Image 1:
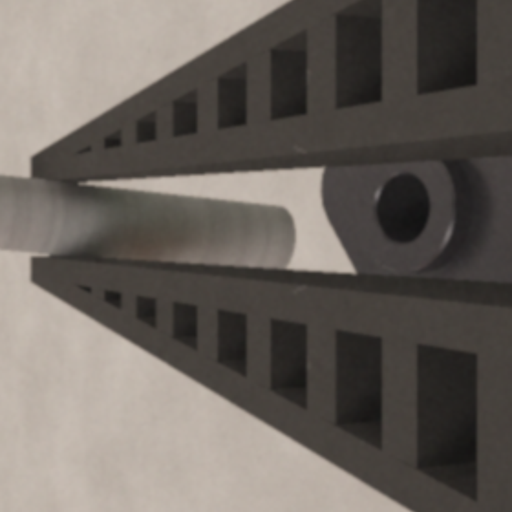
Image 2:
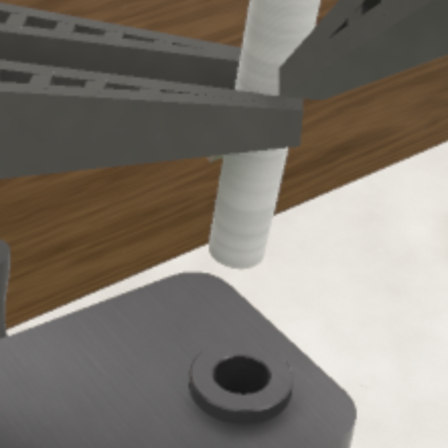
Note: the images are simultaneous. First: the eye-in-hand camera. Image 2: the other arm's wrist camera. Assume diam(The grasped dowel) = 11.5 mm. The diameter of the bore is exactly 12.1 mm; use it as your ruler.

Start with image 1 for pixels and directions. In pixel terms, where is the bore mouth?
(400, 208)
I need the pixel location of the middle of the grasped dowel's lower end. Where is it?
(275, 240)
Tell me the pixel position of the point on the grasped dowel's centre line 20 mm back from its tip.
(160, 228)
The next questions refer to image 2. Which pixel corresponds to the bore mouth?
(241, 373)
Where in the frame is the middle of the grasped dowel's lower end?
(236, 250)
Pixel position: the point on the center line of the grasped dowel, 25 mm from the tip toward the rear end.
(256, 148)
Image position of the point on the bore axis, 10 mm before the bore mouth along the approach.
(244, 338)
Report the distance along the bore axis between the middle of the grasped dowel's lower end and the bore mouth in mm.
27.8 mm
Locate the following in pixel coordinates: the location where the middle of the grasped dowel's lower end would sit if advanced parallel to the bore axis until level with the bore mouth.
(228, 353)
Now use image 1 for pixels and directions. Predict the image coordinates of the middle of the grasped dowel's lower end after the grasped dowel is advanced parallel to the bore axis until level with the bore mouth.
(415, 244)
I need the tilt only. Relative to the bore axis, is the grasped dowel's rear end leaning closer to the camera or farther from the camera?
Farther
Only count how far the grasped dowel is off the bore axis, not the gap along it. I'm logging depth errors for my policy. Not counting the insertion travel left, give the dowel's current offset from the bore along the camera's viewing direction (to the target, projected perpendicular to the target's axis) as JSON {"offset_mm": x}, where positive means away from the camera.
{"offset_mm": -3.4}
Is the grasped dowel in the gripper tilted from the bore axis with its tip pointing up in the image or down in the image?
Down
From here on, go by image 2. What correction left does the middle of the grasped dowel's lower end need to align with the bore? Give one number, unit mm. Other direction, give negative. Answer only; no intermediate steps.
-3.3
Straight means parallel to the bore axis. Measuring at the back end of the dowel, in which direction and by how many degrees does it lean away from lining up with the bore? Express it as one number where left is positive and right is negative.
-4.9°
